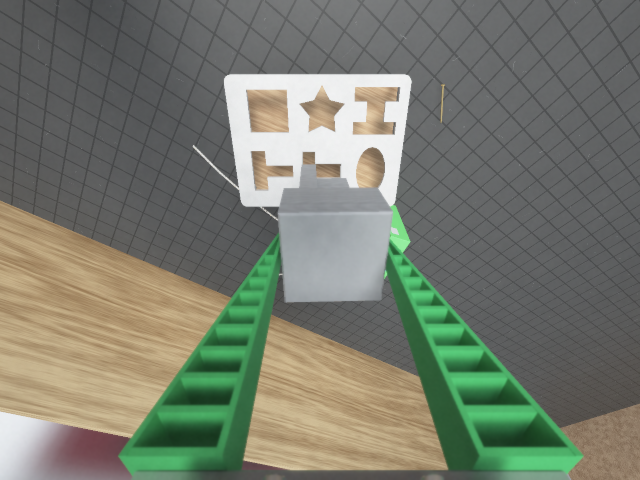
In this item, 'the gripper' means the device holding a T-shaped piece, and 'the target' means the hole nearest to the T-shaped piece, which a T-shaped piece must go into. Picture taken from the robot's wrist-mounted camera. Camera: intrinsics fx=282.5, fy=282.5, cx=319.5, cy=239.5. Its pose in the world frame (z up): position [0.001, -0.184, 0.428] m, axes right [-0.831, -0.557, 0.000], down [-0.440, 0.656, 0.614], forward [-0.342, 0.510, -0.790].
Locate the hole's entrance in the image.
(321, 171)
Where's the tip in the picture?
(324, 185)
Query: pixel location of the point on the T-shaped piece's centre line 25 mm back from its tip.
(325, 195)
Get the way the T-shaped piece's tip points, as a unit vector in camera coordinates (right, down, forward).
[-0.03, -0.49, 0.87]
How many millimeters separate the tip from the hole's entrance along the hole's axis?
Can't tell exactly at this size: about 34 to 67 mm. A closer look would settle it.
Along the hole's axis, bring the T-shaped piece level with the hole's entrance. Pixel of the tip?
(323, 171)
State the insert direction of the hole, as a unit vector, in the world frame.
[-0.09, 0.13, -0.99]
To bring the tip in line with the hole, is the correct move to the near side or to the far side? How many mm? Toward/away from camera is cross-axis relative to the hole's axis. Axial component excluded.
0.1 mm to the near side
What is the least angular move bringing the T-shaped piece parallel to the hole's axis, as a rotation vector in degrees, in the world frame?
[-1, 2, 0]
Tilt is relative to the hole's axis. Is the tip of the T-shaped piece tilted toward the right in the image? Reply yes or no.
no
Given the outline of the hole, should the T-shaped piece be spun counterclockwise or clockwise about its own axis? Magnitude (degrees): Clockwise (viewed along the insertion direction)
0°
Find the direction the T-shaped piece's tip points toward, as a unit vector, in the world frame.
[-0.06, 0.14, -0.99]
